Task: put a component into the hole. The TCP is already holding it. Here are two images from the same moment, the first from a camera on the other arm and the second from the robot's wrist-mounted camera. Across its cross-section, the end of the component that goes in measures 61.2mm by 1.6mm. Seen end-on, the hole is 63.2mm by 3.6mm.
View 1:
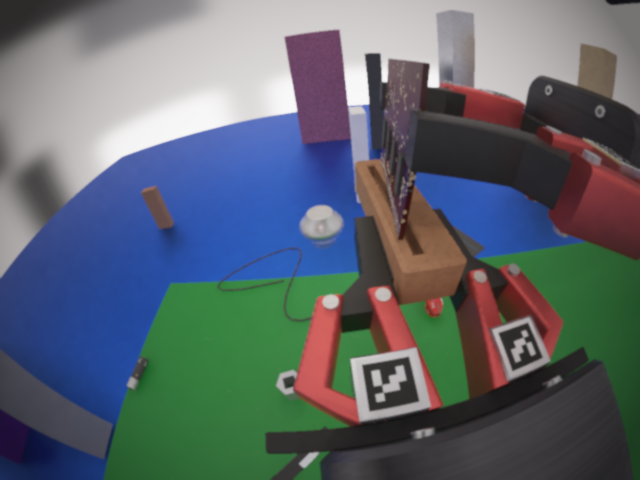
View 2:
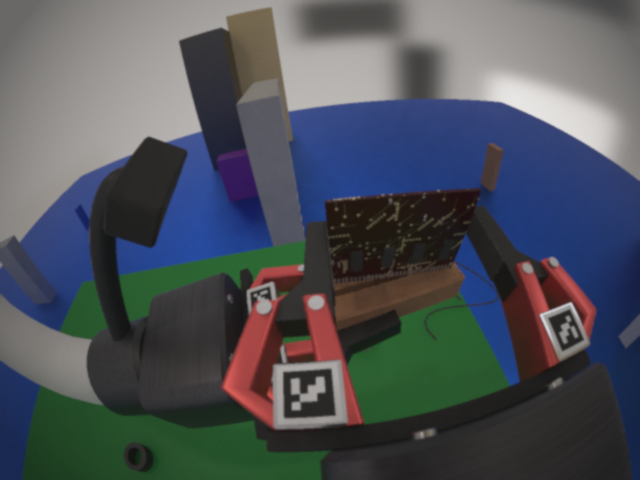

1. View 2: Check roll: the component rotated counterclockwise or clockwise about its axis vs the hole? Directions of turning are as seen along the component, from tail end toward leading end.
Clockwise
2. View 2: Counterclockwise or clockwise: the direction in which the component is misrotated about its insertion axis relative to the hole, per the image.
clockwise
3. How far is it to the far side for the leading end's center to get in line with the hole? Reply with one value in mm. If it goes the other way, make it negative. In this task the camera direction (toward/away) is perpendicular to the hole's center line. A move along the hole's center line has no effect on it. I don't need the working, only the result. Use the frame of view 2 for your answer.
-0.9
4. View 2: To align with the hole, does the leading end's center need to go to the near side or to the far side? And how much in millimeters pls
Near side, 0.9 mm
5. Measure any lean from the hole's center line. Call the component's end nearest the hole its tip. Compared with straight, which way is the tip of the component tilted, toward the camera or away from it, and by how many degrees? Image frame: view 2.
Away from the camera, 4°
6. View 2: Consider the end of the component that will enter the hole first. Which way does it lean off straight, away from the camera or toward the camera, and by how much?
Away from the camera, 4°
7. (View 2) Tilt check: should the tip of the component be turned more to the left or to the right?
right
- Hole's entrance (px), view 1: x=390, y=197
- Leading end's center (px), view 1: x=389, y=190
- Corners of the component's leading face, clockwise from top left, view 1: x=381, y=161, x=384, y=161, x=402, y=238, x=397, y=238
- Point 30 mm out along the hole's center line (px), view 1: x=392, y=120
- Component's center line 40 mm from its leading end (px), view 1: x=400, y=86
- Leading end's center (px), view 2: x=394, y=275
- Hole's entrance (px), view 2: x=387, y=277
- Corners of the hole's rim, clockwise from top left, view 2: x=324, y=292, x=439, y=258, x=443, y=263, x=326, y=298
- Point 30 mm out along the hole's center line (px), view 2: x=393, y=231
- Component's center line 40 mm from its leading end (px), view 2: x=406, y=213
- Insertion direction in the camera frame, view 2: [0.10, 0.74, 0.67]
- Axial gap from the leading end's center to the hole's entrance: 1.3 mm
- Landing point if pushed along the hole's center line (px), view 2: x=394, y=277
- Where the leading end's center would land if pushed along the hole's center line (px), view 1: x=389, y=193
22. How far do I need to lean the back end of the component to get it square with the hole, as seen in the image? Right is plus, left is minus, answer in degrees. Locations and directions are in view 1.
-4°
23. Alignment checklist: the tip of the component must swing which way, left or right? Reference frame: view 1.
right
